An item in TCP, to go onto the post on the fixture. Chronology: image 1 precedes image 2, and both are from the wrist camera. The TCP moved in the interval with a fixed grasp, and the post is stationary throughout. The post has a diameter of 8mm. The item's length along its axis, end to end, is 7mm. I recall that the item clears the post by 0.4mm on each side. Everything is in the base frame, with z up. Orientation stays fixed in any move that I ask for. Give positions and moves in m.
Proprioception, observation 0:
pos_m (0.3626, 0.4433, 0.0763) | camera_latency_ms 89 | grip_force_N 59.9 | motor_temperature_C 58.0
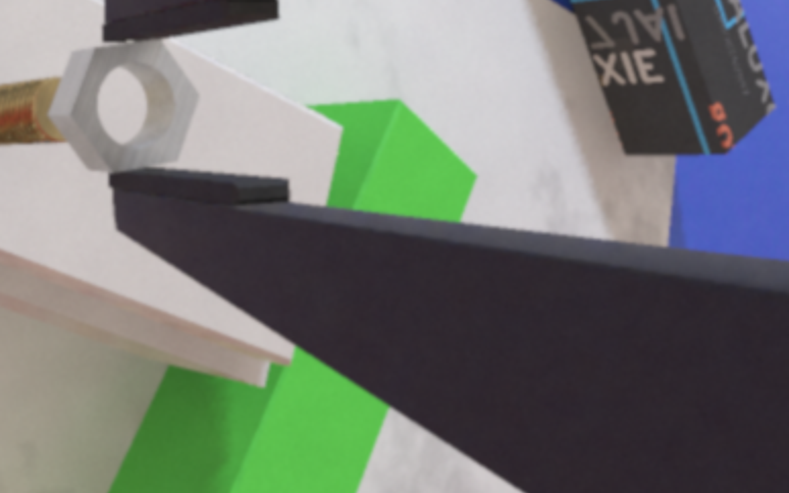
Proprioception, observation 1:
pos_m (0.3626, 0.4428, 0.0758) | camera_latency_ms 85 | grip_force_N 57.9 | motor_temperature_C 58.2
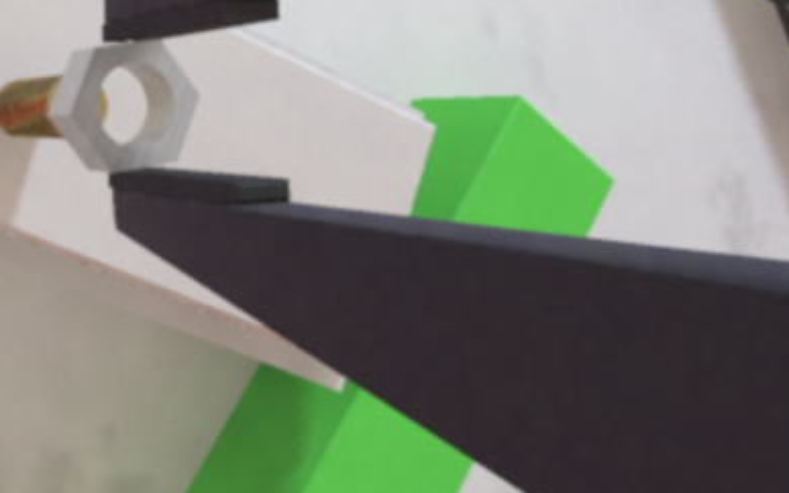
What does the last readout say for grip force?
57.9 N
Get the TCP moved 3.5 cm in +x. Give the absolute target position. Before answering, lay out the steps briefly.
Now at (0.3626, 0.4428, 0.0758)
Move by (0.0350, 0.0000, 0.0000)
x: 0.3626 + 0.0350 = 0.3976
y: 0.4428 + 0.0000 = 0.4428
z: 0.0758 + 0.0000 = 0.0758
=> (0.3976, 0.4428, 0.0758)
